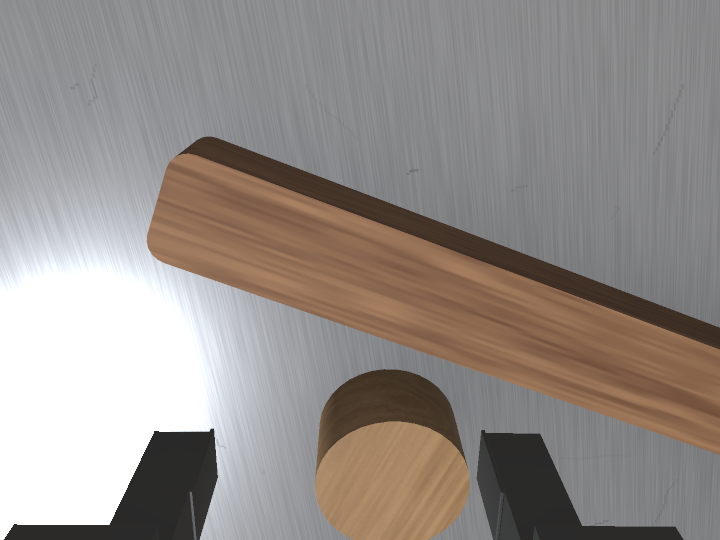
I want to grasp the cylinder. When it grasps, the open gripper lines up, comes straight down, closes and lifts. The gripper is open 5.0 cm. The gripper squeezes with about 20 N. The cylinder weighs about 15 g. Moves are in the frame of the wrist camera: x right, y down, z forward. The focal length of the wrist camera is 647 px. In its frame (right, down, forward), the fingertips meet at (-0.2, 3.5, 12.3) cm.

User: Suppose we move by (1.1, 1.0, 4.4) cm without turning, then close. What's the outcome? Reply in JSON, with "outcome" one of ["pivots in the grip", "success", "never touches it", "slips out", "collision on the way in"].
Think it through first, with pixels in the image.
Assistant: Open fingertips: (298, 444) and (490, 445)
Their height above the table: 0.8 cm
Way in: clear.
The fingers overlap it by 1.5 cm from their tips.
Width at the pads: 3.6 cm
Once gripped, the pads press on it head-on.
Weight: about 15 g
Center of mass: (389, 455), 0.1 cm horizontally from the middle of where it's gripped
The pads can hold that.
Answer: {"outcome": "success"}
